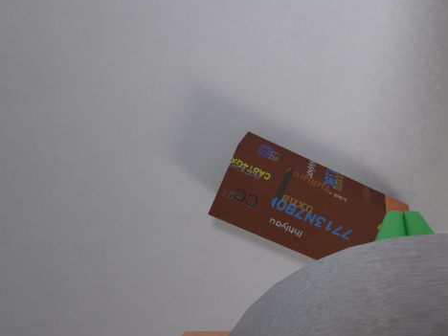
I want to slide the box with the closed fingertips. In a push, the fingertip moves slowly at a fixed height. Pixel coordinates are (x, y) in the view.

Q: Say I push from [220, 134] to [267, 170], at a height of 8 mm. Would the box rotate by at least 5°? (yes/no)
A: no
